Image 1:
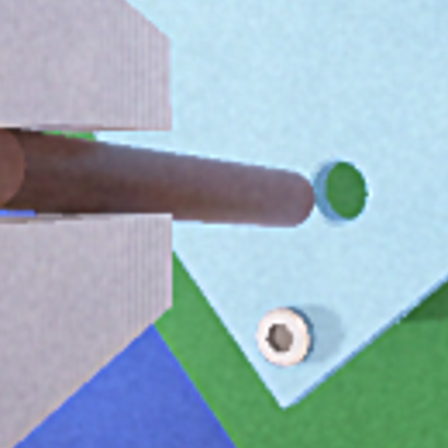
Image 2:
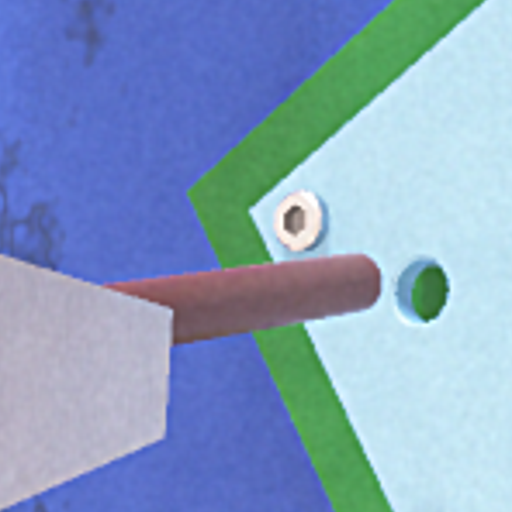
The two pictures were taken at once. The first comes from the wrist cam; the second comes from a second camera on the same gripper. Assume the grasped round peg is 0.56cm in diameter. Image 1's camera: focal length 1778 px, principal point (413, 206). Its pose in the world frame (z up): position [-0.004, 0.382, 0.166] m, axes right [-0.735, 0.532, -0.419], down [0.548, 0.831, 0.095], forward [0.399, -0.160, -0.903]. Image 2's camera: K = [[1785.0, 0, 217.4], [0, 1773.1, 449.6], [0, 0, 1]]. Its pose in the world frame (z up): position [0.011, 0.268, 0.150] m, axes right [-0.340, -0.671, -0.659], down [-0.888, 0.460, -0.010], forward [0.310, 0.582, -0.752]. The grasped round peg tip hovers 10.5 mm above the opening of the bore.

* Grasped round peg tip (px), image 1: (287, 199)
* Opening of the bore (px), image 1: (338, 192)
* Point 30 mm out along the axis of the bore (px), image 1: (177, 222)
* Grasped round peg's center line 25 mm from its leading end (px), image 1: (182, 187)
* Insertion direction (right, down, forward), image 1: [0.42, -0.10, 0.90]
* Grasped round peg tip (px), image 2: (356, 282)
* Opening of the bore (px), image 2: (419, 291)
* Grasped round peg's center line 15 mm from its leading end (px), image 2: (268, 296)
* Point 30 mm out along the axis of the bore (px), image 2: (215, 263)
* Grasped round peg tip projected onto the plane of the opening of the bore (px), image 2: (421, 291)
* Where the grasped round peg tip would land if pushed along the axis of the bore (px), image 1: (337, 189)
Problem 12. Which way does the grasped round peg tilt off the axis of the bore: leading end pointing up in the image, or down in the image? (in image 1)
Down
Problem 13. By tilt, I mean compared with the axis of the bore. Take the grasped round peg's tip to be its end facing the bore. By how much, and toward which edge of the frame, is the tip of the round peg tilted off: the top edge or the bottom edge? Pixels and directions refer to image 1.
6° toward the bottom edge
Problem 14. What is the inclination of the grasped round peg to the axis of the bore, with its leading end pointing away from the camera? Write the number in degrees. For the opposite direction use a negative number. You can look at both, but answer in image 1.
10
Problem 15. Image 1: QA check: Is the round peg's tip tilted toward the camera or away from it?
The tip is tilted 10° away from the camera.
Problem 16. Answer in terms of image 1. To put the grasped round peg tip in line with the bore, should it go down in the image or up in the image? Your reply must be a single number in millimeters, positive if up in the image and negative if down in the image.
-0.3
